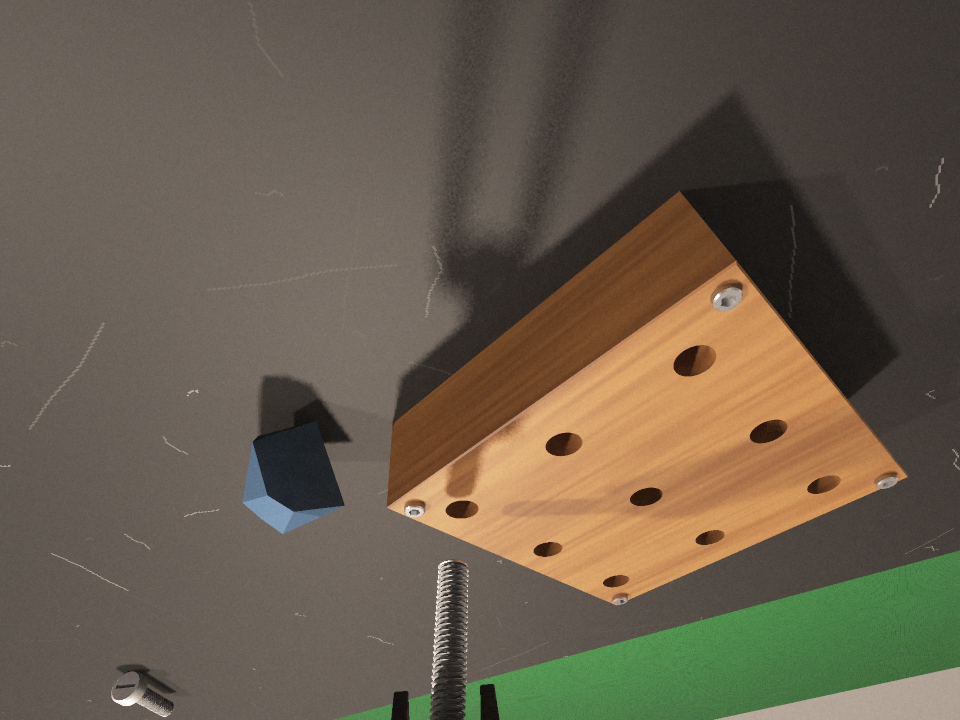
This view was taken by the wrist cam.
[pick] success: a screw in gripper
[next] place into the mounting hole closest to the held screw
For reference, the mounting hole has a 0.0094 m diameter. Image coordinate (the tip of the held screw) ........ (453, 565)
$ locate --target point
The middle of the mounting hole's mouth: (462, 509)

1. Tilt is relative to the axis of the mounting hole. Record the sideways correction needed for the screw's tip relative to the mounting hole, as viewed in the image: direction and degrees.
Left, 4.0°
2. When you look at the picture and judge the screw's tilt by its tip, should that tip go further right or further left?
The tip should go further left.
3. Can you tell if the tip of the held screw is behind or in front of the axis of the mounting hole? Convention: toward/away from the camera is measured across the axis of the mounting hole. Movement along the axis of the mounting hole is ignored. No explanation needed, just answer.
Behind
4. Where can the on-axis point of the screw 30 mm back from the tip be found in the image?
(448, 698)
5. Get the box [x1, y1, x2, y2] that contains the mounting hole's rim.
[445, 500, 478, 518]
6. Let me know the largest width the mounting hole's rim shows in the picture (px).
33 px
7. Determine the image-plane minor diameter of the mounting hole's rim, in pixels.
18 px
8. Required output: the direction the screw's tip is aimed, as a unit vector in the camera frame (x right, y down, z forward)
[0.00, -0.66, 0.75]
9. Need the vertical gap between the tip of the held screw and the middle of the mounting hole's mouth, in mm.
15.8 mm
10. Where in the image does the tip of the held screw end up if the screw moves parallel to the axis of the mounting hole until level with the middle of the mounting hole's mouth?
(451, 512)
